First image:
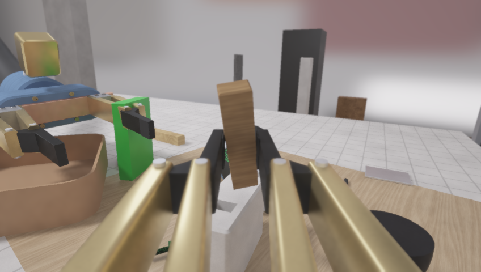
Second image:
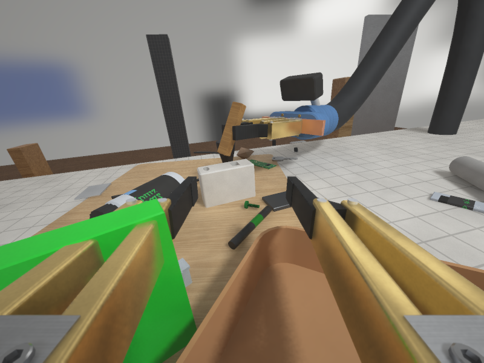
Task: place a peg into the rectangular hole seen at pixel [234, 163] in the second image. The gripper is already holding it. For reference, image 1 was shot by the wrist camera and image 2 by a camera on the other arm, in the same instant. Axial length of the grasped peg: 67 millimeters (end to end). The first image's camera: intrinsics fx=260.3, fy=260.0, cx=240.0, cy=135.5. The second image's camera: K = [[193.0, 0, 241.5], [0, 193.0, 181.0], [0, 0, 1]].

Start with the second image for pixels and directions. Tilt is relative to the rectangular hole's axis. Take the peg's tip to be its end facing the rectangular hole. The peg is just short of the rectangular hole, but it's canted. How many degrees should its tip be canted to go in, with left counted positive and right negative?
-24.0°

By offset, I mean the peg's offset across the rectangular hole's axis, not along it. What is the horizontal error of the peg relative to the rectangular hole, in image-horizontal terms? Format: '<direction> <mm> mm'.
left 13 mm

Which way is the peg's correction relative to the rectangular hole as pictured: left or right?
Right

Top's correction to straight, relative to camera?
9.8° toward the camera.

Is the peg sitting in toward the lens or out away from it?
out

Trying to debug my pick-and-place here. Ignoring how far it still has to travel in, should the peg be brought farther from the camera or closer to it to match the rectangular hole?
Closer
